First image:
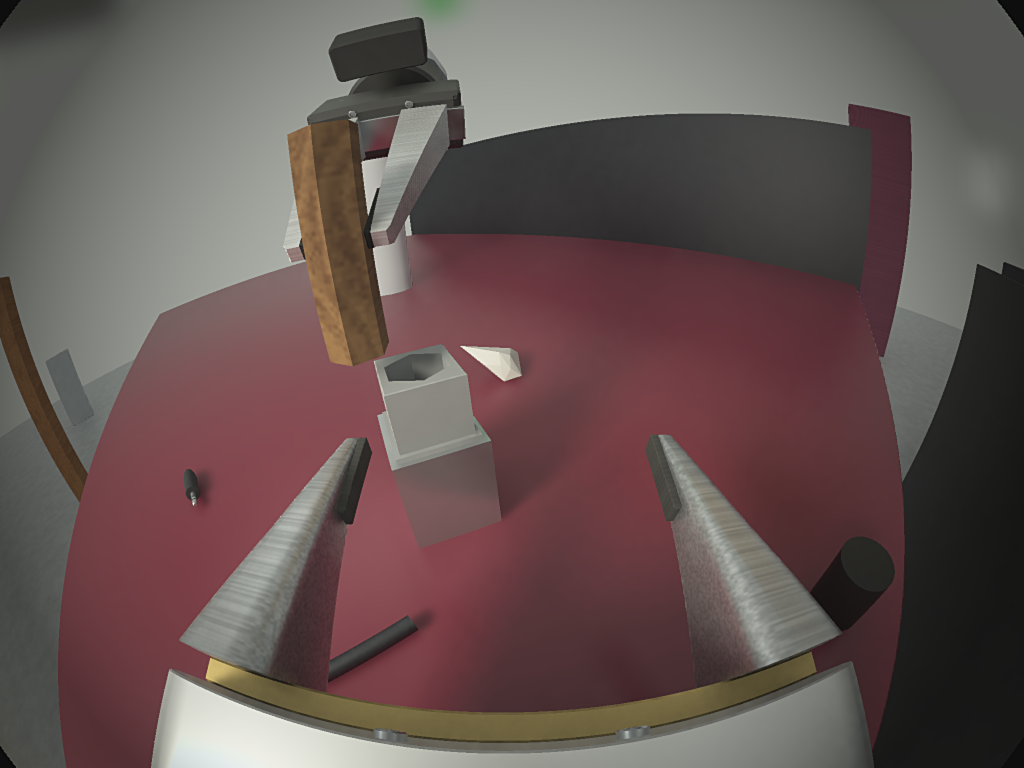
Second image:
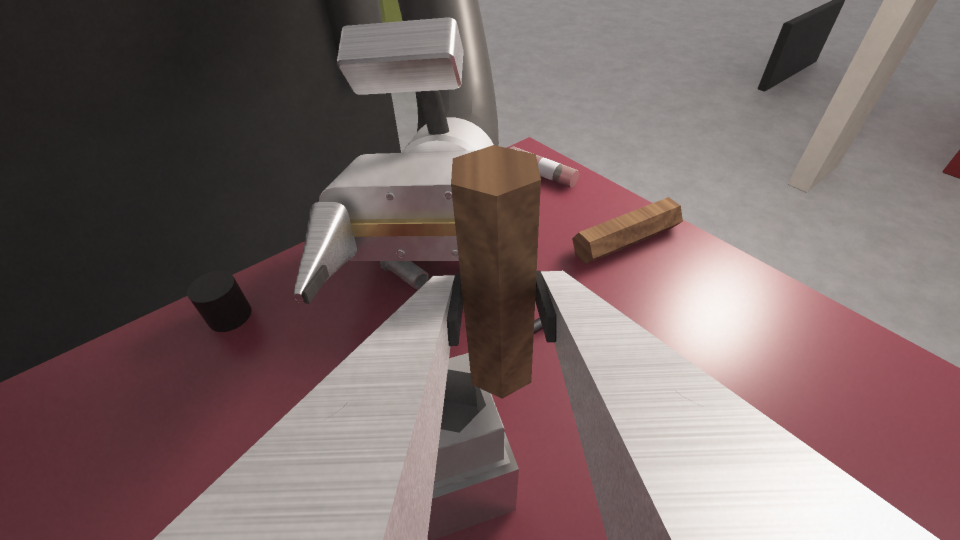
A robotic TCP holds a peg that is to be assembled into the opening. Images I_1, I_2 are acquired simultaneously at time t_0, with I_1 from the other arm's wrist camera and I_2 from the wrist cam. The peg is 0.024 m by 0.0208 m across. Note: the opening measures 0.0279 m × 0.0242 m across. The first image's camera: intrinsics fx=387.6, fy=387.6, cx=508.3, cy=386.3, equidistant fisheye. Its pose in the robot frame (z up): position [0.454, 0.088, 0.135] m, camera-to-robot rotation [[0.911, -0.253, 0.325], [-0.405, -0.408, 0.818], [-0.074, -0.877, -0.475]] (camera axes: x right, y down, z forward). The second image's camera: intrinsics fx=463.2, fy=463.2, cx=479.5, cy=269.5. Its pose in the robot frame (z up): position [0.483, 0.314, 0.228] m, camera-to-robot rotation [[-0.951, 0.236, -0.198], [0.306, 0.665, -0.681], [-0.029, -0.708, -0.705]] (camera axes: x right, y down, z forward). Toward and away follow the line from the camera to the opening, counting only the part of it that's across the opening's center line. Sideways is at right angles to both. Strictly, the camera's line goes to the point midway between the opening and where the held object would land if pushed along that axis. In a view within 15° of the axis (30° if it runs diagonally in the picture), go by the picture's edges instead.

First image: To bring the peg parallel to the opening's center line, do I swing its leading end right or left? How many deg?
0°
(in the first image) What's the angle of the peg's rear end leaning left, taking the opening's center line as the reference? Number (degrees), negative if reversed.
0
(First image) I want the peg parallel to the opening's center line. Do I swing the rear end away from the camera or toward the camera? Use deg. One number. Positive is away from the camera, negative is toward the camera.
3
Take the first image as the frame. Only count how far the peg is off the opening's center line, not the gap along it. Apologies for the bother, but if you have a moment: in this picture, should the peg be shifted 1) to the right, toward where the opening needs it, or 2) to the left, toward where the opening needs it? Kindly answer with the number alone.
1
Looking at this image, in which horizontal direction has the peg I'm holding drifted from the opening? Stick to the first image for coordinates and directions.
To the left.
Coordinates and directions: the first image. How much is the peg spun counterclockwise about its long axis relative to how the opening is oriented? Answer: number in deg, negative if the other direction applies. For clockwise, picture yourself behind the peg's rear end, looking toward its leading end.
-17
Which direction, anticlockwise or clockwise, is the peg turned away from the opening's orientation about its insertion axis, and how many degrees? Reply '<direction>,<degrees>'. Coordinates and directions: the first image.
clockwise,17
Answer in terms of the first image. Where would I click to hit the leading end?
(360,351)
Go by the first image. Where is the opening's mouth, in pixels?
(416,366)
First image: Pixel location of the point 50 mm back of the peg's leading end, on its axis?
(333,217)
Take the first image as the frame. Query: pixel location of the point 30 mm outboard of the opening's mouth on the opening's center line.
(402,291)
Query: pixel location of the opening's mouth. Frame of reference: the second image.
(449,398)
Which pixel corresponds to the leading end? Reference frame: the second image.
(500,369)
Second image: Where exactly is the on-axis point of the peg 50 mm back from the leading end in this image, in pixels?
(497,265)
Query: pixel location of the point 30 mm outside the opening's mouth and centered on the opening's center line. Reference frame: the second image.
(441,350)
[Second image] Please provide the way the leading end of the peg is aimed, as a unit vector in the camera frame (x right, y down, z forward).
[0.05, 0.74, 0.67]
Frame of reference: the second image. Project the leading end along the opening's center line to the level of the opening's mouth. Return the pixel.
(500,385)
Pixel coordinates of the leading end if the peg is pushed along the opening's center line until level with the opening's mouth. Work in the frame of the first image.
(366,378)
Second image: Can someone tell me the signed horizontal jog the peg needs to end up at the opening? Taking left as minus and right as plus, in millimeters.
-19.4 mm
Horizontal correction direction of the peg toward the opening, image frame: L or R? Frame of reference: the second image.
L
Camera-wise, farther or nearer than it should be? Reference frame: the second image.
Farther
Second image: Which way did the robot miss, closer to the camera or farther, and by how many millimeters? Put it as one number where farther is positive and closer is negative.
+3.6 mm
